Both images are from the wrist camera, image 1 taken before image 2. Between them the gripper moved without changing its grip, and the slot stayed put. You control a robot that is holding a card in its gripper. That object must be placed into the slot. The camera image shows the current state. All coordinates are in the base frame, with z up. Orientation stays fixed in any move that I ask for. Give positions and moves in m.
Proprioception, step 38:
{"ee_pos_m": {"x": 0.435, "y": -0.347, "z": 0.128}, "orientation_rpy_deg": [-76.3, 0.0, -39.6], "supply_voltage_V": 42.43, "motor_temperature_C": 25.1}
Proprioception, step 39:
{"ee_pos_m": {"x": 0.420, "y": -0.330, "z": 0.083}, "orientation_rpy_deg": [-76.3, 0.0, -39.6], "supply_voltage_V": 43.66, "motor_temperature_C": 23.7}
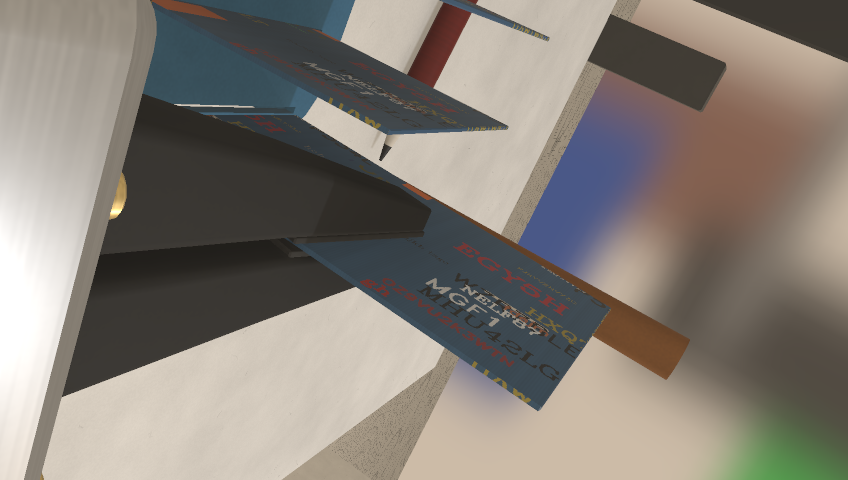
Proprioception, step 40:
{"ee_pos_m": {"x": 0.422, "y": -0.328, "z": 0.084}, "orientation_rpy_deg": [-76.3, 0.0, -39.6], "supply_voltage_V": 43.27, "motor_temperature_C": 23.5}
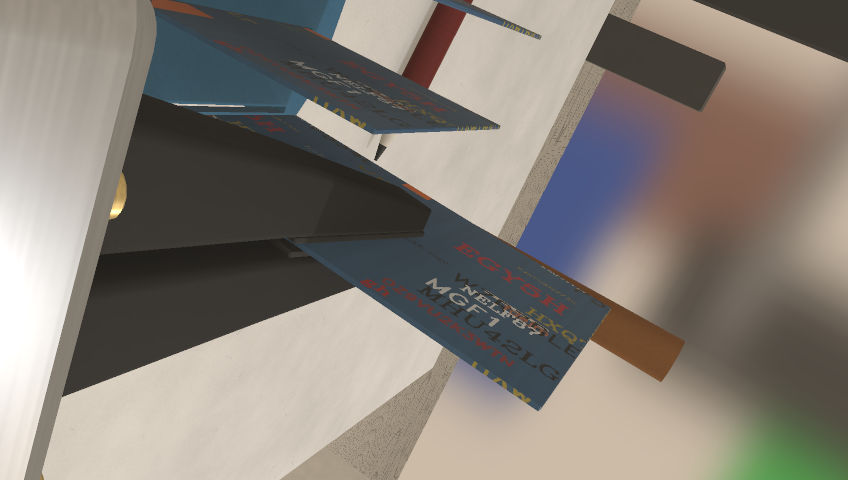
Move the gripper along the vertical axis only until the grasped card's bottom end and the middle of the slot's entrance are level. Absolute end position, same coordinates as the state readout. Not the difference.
{"x": 0.422, "y": -0.328, "z": 0.080}
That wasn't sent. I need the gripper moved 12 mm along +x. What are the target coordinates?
{"x": 0.434, "y": -0.328, "z": 0.084}
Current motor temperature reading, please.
23.5 C
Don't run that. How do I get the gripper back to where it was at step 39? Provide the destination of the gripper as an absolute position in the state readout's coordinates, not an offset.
{"x": 0.420, "y": -0.330, "z": 0.083}
